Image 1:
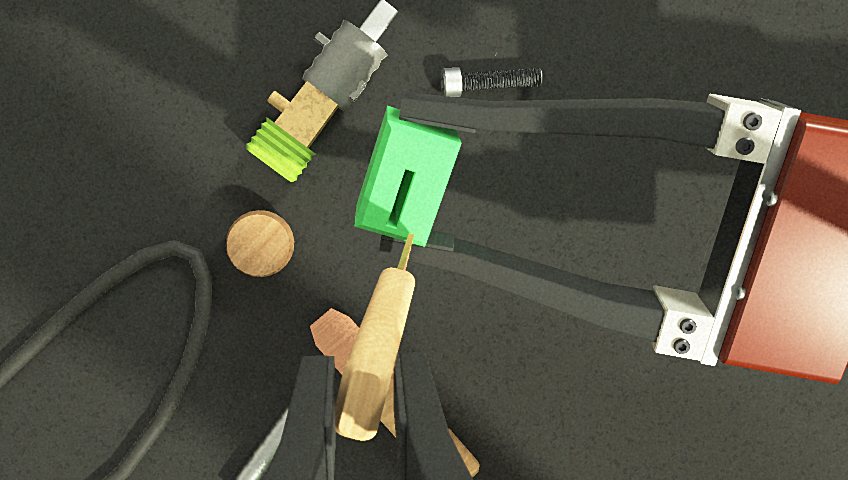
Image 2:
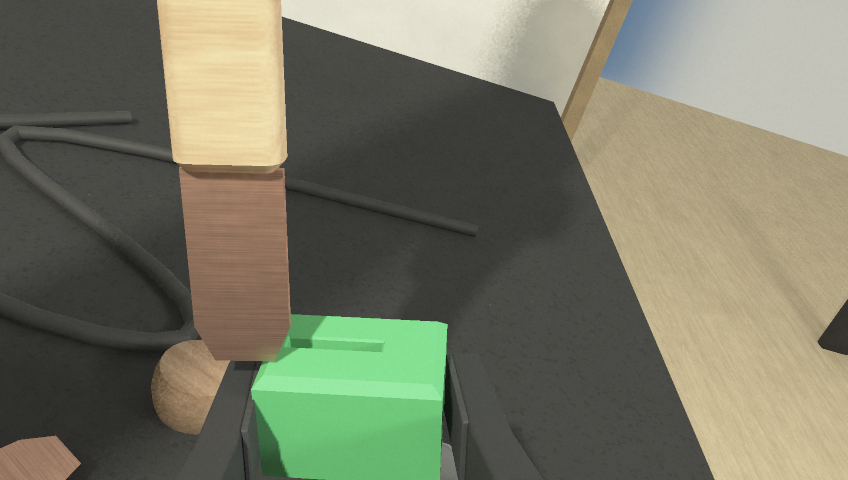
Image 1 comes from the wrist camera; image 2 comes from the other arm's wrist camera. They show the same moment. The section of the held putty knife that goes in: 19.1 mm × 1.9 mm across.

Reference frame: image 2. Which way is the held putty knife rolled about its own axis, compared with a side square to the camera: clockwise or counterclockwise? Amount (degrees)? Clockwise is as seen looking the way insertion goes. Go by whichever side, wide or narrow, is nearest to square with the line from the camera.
14° clockwise

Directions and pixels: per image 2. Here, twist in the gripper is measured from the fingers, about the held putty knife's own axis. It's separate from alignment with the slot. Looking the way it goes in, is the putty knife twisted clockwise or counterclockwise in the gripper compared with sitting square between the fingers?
It's twisted clockwise in the gripper.

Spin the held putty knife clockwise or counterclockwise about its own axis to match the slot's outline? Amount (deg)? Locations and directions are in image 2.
5° clockwise

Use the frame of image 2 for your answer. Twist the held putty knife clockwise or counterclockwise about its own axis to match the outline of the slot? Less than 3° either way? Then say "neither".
Clockwise

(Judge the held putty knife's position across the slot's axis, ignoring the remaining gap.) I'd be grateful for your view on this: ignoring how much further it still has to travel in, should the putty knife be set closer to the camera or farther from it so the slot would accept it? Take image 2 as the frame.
farther

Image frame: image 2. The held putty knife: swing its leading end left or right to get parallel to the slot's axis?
Right

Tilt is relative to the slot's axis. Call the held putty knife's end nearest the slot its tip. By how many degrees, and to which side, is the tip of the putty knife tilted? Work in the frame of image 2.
3° to the left

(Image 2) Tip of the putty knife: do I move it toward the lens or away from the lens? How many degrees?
Away from the lens, 8°

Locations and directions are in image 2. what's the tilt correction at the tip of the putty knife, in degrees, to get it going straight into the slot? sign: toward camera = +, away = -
-8°
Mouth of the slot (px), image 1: (400, 198)
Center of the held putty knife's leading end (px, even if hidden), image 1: (407, 251)
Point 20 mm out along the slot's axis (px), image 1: (401, 218)
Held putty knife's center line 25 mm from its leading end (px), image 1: (399, 277)
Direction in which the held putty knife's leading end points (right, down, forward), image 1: [0.08, -0.31, 0.95]
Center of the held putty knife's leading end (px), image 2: (245, 359)
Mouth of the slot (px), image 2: (334, 343)
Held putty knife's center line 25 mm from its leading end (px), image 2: (237, 248)
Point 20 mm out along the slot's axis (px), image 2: (330, 264)
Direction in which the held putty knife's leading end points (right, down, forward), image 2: [-0.03, 0.93, 0.37]
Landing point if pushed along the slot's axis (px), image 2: (245, 363)
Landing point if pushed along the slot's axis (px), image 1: (407, 250)

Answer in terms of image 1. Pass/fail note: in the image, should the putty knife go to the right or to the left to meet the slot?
To the left

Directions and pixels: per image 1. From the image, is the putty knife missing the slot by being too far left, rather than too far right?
No
